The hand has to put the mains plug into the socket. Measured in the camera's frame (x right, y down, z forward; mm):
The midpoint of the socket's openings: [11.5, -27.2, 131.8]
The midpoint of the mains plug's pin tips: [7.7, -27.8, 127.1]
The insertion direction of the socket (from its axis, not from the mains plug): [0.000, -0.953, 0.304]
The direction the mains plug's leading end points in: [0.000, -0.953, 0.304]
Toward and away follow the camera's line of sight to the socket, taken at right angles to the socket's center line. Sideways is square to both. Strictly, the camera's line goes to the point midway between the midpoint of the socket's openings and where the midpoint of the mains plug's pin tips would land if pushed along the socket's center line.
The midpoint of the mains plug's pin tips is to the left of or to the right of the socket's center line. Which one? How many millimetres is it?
3.3 mm left
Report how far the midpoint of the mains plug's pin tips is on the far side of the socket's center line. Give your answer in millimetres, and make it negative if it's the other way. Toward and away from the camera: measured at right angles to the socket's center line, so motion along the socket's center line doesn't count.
-5.0
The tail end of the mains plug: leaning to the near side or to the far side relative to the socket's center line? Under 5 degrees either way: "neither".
neither
